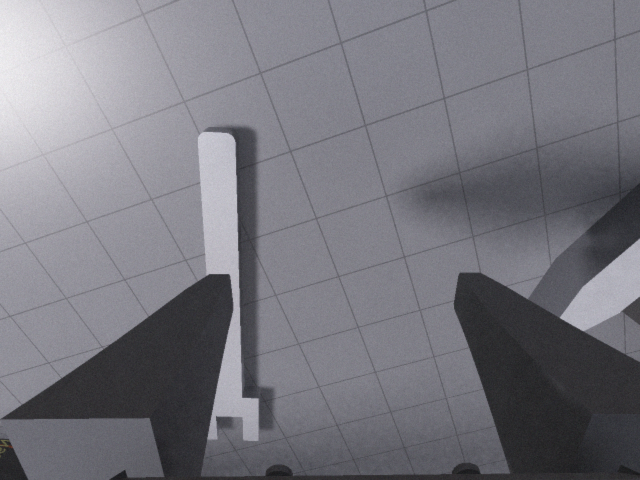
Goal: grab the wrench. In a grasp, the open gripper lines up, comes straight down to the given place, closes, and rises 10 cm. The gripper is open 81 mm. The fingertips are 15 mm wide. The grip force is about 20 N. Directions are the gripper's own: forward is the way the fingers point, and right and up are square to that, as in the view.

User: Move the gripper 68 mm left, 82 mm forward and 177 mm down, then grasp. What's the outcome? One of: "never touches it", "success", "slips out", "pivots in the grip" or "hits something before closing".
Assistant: pivots in the grip

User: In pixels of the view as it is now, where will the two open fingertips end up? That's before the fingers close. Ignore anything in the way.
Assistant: (178, 435) and (292, 434)

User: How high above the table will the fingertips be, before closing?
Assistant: 7 mm

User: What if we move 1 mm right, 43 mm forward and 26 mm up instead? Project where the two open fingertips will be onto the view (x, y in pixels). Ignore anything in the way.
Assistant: (244, 182) and (436, 181)

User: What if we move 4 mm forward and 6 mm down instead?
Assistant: (235, 298) and (450, 296)

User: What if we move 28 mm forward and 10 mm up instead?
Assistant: (241, 230) and (440, 229)

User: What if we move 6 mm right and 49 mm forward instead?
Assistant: (261, 231) and (438, 230)
